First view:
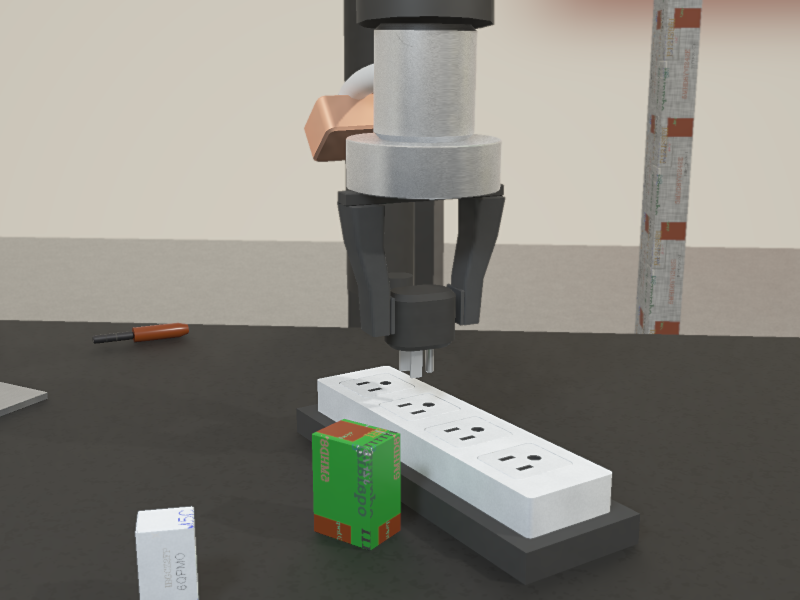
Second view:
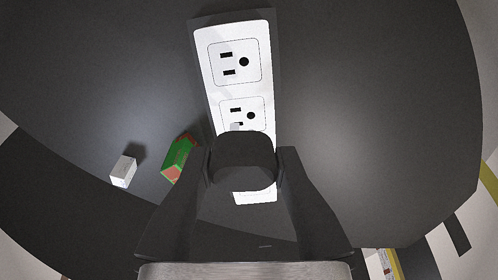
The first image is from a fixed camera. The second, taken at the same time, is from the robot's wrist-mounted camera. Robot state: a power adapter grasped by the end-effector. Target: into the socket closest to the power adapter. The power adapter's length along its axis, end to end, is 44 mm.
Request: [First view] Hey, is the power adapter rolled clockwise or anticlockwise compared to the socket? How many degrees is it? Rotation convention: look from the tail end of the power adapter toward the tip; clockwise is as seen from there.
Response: 7 deg clockwise
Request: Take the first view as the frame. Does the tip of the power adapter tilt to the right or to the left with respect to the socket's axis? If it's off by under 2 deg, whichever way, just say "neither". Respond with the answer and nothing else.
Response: neither
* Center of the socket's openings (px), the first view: (419, 406)
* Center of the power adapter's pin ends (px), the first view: (419, 372)
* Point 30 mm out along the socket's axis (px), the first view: (419, 351)
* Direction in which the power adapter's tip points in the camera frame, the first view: [-0.01, 0.97, 0.23]
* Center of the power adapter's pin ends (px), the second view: (242, 131)
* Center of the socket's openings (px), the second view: (243, 116)
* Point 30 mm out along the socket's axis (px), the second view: (243, 139)
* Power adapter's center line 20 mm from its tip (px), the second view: (242, 149)
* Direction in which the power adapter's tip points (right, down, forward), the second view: [-0.03, -0.61, 0.79]
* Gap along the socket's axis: 19 mm
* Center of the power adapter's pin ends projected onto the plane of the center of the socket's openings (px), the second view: (242, 117)
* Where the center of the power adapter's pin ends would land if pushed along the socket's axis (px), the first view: (419, 407)
